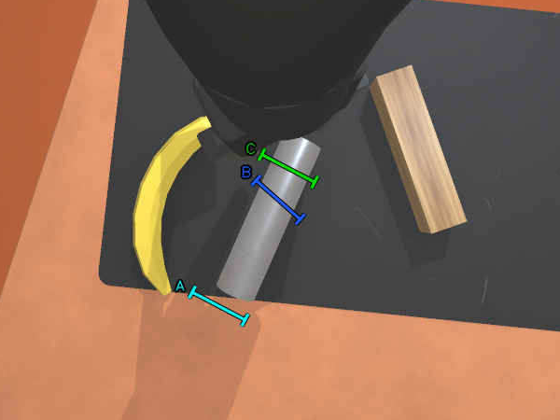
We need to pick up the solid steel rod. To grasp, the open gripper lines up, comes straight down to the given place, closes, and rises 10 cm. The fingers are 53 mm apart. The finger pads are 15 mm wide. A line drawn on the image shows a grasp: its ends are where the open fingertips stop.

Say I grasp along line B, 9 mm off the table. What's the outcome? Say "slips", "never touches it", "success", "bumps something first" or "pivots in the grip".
pivots in the grip
